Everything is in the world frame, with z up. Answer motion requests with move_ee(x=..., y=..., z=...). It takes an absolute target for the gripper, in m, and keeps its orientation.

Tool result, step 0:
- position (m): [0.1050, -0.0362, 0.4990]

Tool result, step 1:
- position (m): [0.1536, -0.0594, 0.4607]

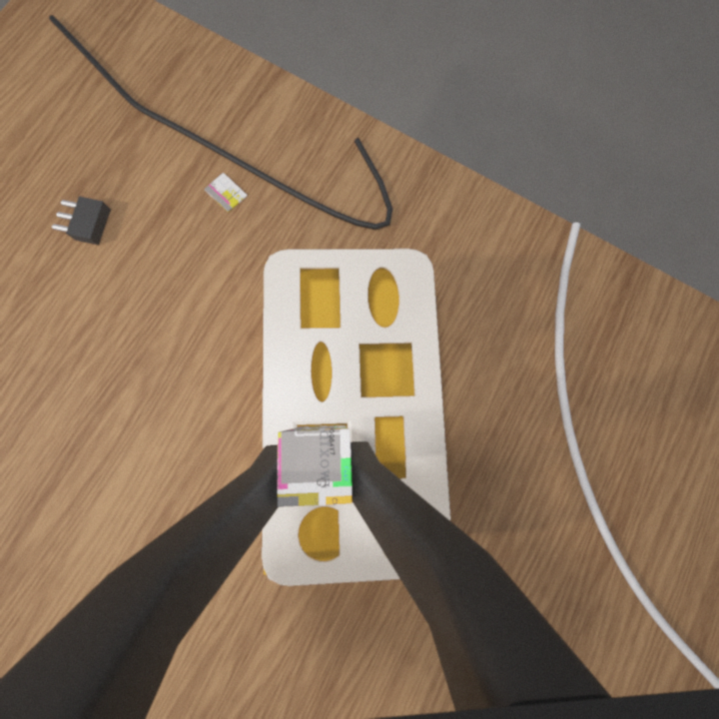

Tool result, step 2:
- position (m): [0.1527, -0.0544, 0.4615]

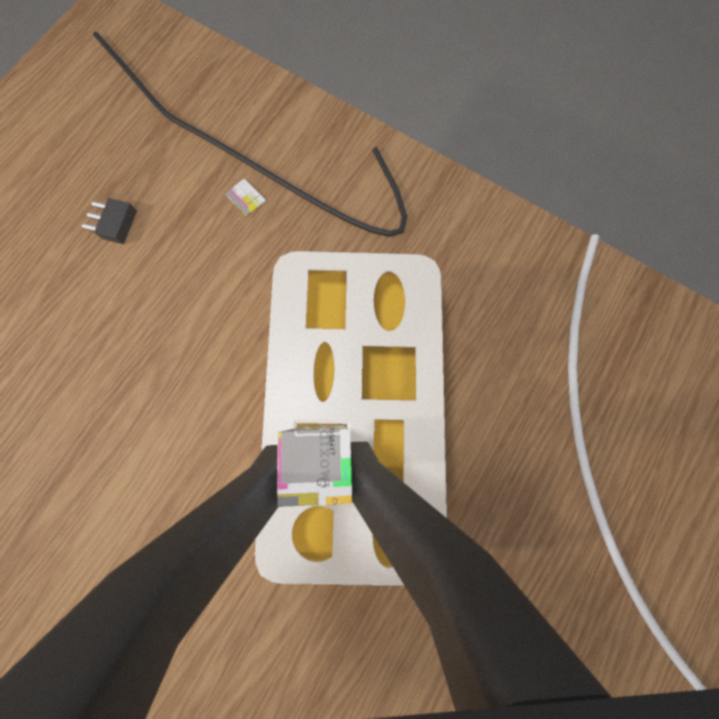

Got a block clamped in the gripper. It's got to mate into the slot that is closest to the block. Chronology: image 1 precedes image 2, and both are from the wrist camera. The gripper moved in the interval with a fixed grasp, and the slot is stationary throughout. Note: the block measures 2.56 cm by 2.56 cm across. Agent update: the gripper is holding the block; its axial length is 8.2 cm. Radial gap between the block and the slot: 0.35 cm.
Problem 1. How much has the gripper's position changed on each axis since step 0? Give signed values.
[0.0477, -0.0182, -0.0375]
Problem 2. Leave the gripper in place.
move_ee(x=0.1527, y=-0.0544, z=0.4615)
